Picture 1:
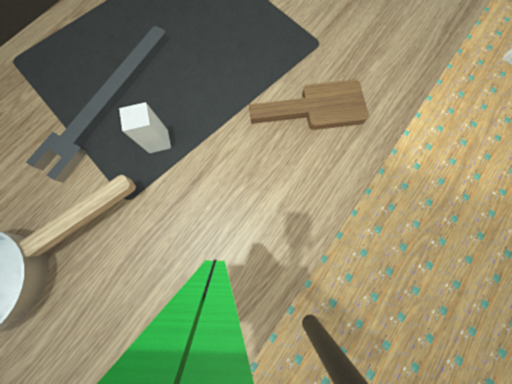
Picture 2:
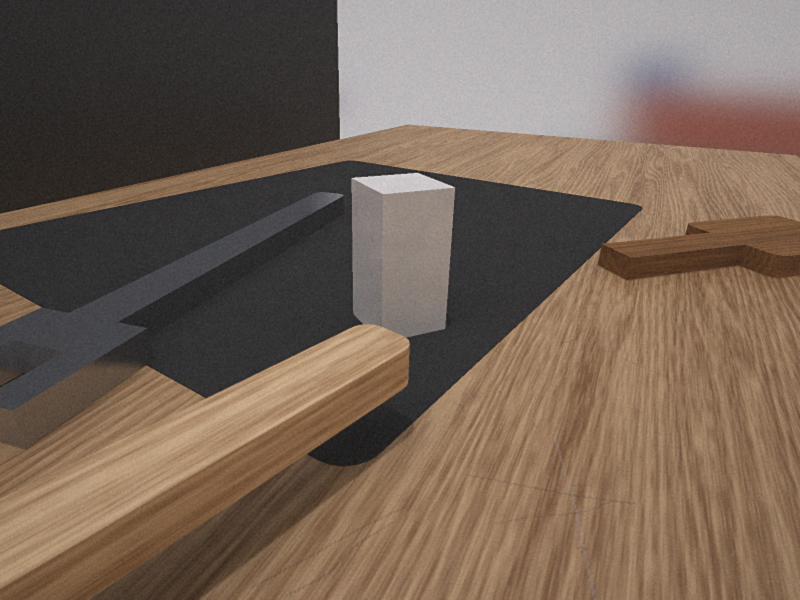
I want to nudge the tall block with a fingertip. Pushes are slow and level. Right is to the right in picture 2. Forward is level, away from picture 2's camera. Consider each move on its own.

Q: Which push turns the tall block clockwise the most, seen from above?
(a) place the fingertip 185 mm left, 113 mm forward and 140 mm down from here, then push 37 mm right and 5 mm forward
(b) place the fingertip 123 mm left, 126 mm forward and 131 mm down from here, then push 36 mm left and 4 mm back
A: (b)

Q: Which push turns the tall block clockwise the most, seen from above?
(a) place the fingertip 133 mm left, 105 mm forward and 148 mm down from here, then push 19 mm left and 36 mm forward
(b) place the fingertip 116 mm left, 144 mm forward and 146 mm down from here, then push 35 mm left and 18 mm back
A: (b)

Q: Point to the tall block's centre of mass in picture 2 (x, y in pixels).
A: [399, 255]
